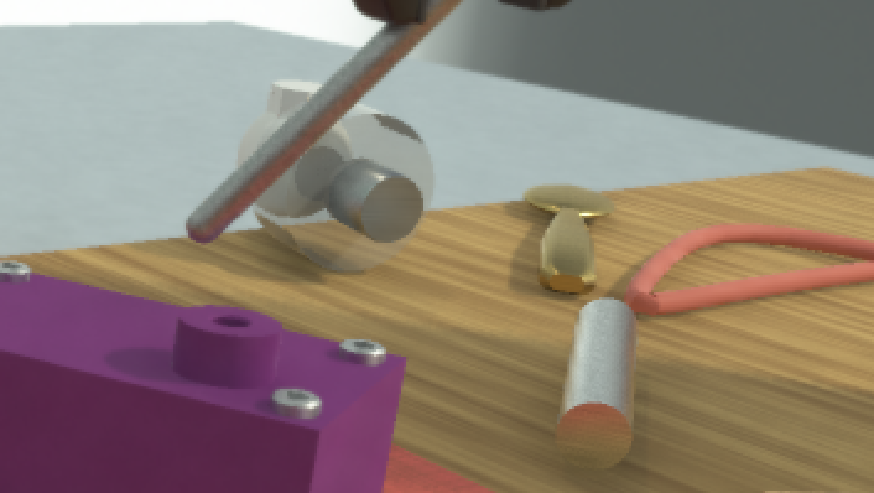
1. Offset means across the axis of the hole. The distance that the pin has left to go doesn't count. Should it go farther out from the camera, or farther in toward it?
Farther out from the camera, 3.6 mm.
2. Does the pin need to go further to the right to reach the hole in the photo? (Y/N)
Y
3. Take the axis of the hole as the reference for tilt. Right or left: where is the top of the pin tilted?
right
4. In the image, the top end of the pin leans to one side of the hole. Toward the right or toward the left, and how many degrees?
Toward the right, 38°
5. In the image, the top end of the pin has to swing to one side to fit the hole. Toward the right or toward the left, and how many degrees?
Toward the left, 38°
